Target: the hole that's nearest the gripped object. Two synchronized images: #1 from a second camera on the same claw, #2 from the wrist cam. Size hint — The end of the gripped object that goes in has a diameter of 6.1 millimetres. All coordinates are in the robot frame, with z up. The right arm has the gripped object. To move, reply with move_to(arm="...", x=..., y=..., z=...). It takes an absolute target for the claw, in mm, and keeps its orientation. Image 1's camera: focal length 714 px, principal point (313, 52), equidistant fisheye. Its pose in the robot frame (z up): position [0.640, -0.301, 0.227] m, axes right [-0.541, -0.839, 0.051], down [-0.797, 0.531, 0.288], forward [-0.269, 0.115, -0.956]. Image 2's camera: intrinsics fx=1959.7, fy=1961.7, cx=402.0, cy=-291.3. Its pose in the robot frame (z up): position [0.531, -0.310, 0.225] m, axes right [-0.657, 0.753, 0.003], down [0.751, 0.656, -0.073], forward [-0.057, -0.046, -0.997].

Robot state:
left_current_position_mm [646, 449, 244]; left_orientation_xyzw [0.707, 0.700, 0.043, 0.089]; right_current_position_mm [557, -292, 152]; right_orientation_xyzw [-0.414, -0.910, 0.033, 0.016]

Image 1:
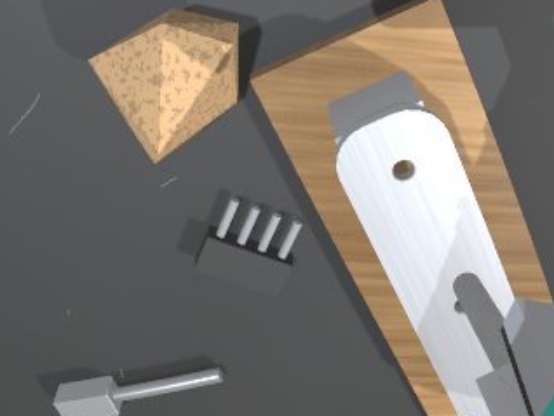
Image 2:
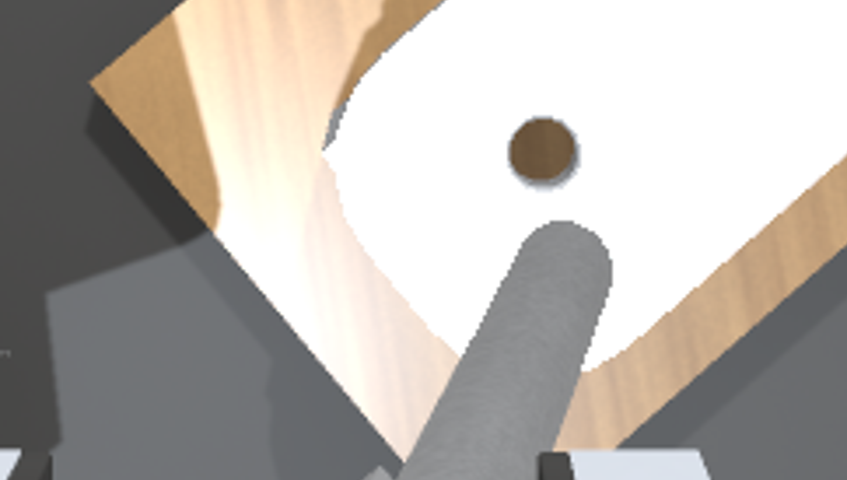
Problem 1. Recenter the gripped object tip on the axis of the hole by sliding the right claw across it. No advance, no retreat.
move_to(arm="right", x=557, y=-288, z=152)
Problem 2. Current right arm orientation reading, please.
[-0.414, -0.910, 0.033, 0.016]
